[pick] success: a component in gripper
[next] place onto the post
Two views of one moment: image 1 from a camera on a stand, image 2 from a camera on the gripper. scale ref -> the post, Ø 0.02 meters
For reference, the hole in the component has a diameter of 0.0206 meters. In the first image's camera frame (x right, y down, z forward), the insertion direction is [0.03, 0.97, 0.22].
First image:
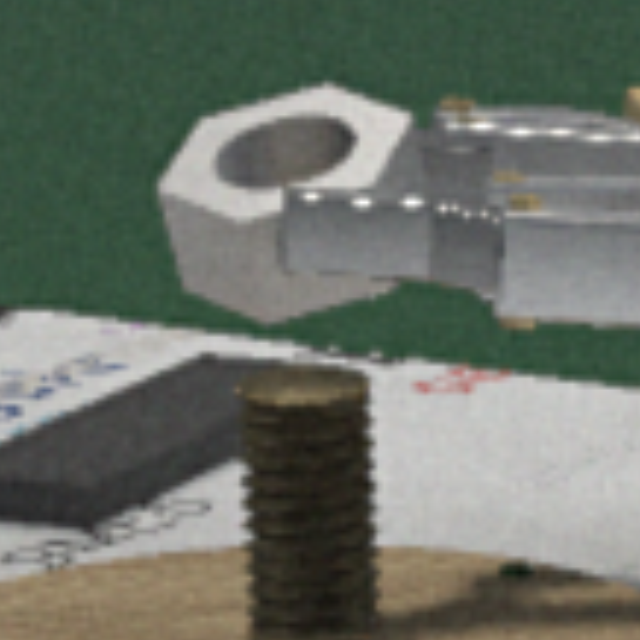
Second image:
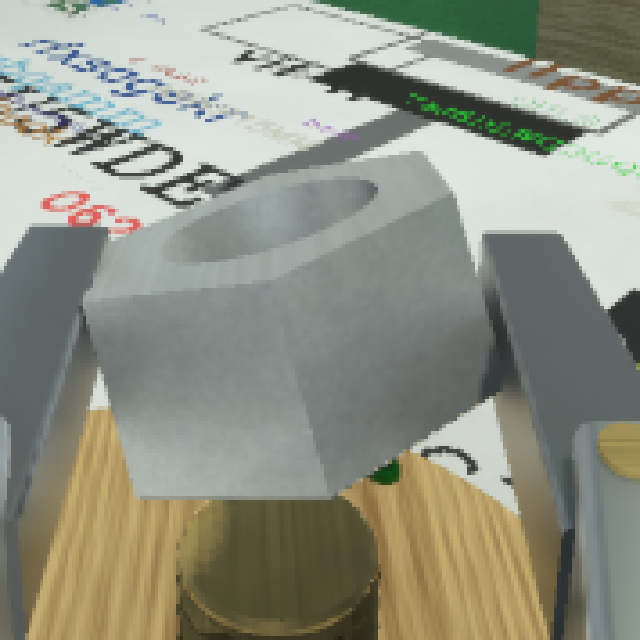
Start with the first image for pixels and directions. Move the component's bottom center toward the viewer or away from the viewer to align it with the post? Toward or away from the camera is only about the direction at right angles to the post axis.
toward

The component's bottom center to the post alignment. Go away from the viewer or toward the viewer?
toward

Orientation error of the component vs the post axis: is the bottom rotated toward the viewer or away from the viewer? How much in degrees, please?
away, 18 degrees

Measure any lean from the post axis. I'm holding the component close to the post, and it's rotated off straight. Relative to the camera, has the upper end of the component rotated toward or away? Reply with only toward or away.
toward

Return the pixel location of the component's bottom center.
(310, 254)

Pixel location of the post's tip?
(303, 379)

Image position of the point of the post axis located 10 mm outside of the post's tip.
(300, 310)

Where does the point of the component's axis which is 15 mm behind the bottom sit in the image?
(288, 164)

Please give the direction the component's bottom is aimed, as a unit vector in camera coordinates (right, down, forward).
[0.18, 0.84, 0.51]

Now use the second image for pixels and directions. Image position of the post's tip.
(278, 543)

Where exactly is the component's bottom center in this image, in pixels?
(318, 397)

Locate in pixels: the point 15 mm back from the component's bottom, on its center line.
(274, 239)

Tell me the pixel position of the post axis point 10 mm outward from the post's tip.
(280, 451)

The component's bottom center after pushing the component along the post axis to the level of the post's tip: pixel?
(314, 560)

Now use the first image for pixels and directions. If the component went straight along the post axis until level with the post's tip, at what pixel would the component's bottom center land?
(315, 372)

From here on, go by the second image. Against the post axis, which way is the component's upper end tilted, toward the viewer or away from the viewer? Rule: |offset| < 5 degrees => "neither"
away

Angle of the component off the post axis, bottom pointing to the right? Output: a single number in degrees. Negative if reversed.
17

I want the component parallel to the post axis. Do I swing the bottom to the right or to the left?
left
